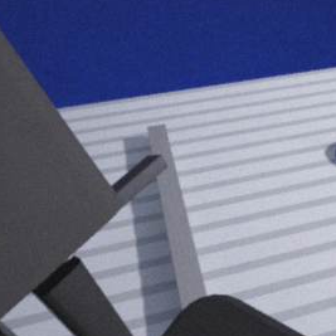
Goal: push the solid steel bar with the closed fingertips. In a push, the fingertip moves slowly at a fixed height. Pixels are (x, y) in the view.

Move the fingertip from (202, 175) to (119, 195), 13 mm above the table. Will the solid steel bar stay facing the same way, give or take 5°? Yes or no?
No
